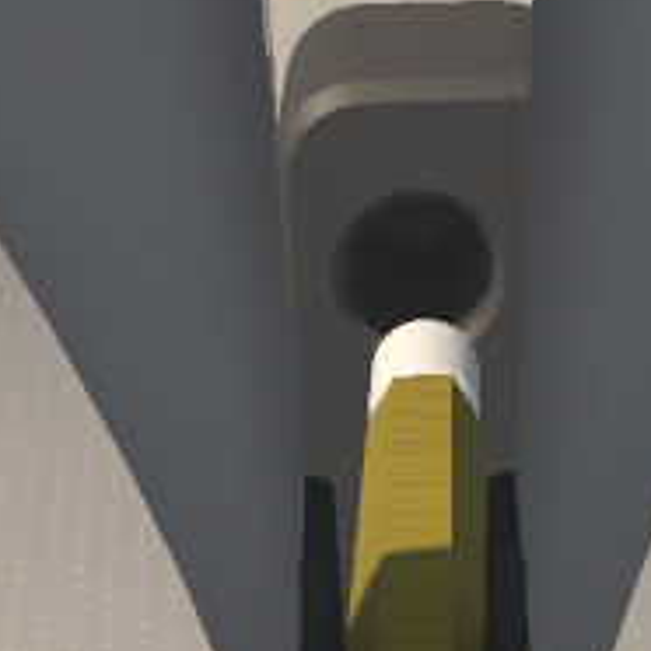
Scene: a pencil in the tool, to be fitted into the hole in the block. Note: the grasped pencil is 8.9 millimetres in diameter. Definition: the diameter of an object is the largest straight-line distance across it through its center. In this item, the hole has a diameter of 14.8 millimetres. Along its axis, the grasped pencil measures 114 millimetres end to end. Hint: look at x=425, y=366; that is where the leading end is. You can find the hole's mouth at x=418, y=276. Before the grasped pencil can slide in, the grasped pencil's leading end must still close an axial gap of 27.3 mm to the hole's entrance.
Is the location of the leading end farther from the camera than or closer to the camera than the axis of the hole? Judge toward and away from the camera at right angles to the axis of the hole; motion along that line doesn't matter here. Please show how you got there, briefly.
Leading end at x=425, y=366, hole at x=418, y=276
Gap along the axis ≈ 27.3 mm
Pushed straight in, it lands at x=418, y=261
Its miss has a component of 15.2 px closer to the camera
Scale that way ≈ 10.14 px/mm
Offset = 15.2 / 10.14 = 1.5 mm
=> Closer
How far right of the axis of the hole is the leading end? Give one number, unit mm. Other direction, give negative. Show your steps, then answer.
Leading end at x=425, y=366, hole at x=418, y=276
Gap along the axis ≈ 27.3 mm
Pushed straight in, it lands at x=418, y=261
Its miss has a component of 1.2 px right
Scale that way ≈ 10.38 px/mm
Offset = 1.2 / 10.38 = 0.1 mm
=> 0.1
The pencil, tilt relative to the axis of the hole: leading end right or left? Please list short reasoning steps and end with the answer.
Leading end at x=425, y=366
30 mm back along its center line: x=420, y=527
If it were straight, that would be at x=436, y=523
The difference has a component of 16.3 px left
At about 14.23 px/mm, that's 16.3 / 14.23 = 1.1 mm
Its rear end leans asin(1.1 / 30) = 2° that way, so its leading end points right
=> Right
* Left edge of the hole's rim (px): x=342, y=282
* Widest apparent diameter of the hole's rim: 153 px
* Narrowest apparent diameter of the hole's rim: 148 px
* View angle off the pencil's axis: 22°
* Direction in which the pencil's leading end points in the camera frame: [0.01, -0.54, 0.84]
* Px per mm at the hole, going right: 10.4
